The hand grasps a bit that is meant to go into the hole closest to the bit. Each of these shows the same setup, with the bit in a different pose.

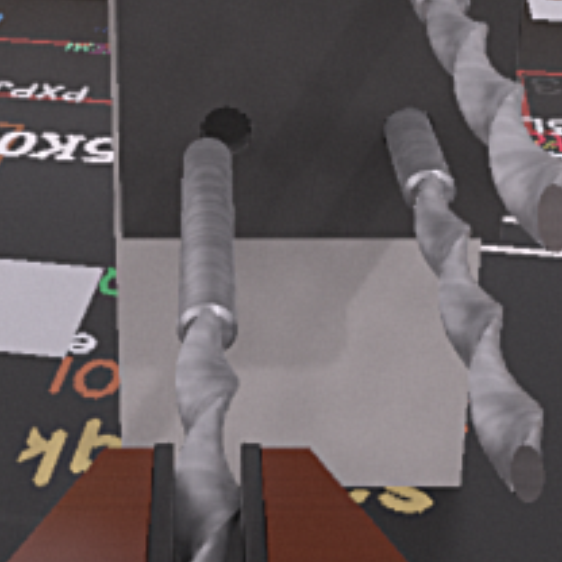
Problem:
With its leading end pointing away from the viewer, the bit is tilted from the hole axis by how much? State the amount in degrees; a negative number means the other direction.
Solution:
0.0

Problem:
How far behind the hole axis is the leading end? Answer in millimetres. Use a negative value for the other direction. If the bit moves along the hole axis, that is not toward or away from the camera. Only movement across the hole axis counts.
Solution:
2.0

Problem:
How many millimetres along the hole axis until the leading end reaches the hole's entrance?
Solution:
3.0 mm

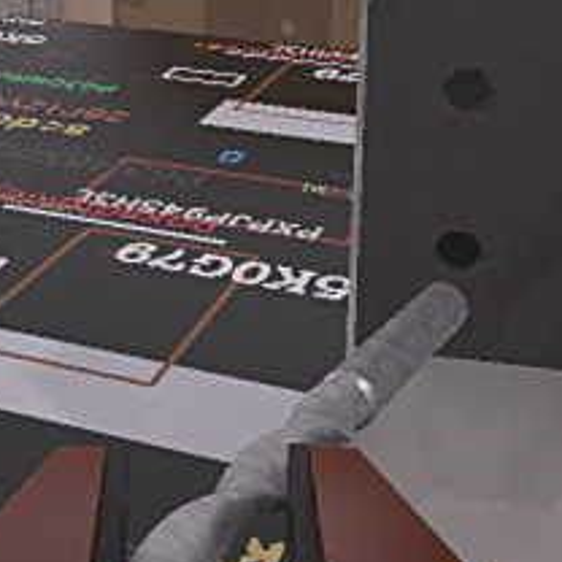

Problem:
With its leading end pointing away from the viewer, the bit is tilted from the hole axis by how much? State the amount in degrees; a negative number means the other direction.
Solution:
10.0

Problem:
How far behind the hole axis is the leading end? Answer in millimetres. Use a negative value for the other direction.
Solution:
-1.1

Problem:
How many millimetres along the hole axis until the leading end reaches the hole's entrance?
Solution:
18.1 mm

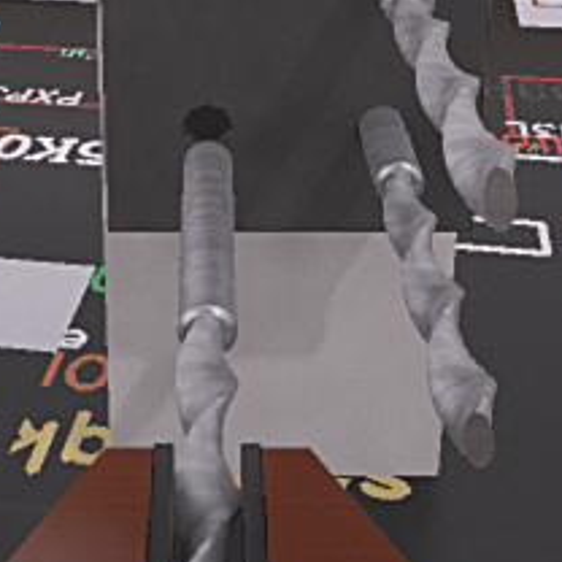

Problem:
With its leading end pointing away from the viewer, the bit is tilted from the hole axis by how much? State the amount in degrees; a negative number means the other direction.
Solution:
0.0

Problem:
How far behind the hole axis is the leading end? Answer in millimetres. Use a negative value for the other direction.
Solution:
0.0

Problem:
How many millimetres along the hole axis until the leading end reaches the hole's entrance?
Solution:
9.4 mm

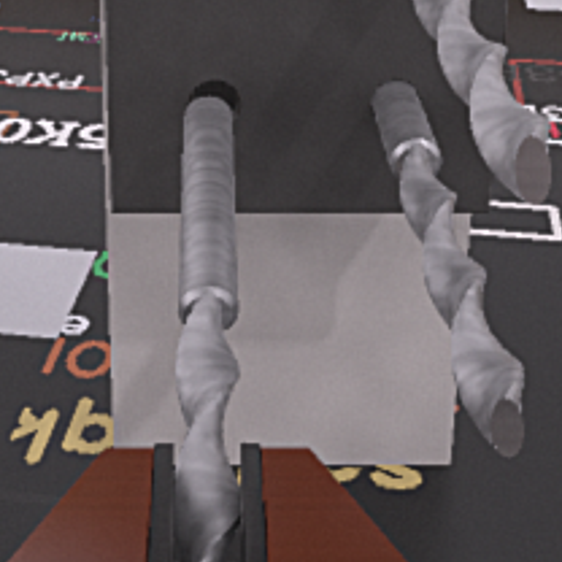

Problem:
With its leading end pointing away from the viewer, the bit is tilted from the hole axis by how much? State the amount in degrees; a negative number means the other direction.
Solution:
-5.9

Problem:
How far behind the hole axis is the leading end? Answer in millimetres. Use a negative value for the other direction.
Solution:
-0.9

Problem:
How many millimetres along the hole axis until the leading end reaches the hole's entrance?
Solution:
4.9 mm

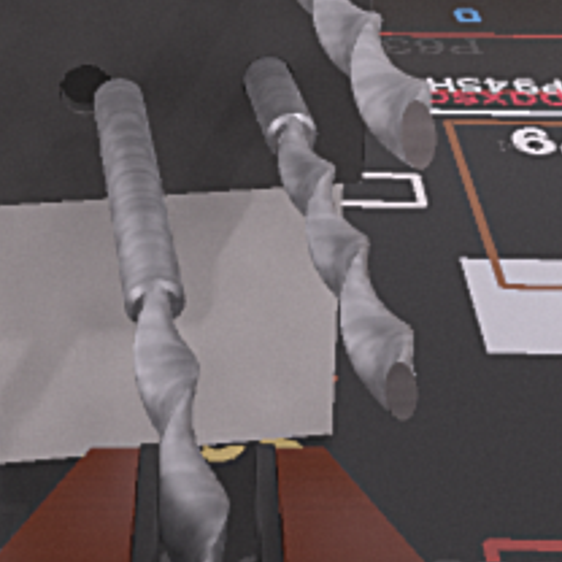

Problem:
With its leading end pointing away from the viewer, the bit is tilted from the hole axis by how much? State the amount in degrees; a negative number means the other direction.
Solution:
-8.5

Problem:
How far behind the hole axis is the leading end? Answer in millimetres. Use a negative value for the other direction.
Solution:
-0.8

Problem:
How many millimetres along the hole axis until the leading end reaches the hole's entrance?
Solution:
4.8 mm
